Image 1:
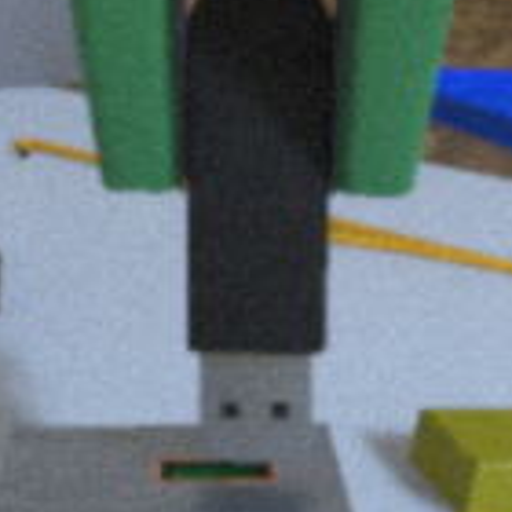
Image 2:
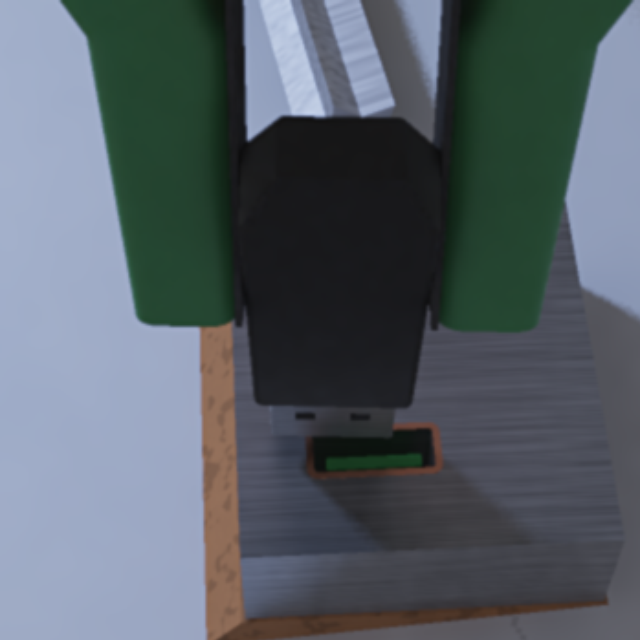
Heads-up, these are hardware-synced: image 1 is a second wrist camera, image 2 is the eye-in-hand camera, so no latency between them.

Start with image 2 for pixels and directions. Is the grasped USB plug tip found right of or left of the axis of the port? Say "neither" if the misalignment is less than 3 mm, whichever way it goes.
left
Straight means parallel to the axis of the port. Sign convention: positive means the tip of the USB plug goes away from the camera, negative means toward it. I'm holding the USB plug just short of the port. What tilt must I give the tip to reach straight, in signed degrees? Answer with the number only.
-12
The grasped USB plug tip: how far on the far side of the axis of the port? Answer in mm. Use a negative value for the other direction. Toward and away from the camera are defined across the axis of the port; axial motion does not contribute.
2
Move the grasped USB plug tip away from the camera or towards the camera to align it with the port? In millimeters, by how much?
2 mm towards
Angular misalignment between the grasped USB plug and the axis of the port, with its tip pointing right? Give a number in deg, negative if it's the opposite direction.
-1
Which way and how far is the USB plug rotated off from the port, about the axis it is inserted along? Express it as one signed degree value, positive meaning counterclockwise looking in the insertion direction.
-4°
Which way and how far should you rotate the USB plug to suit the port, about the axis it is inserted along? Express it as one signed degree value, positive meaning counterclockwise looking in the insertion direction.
+4°
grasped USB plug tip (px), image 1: [254, 457]
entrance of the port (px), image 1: [216, 470]
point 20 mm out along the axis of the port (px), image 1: [217, 300]
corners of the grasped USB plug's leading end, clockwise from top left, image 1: [200, 450], [309, 452], [311, 463], [198, 461]
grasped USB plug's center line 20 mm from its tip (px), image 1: [256, 272]
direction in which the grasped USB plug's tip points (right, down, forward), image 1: [-0.01, 0.99, 0.16]
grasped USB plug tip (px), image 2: [332, 416]
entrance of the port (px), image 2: [373, 450]
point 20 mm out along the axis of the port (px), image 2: [380, 332]
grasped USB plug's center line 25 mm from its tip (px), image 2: [335, 310]
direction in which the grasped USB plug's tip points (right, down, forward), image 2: [0.00, 0.31, 0.95]
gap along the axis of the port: 3 mm
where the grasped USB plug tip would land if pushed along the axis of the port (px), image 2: [331, 431]
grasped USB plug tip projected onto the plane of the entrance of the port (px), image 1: [254, 480]
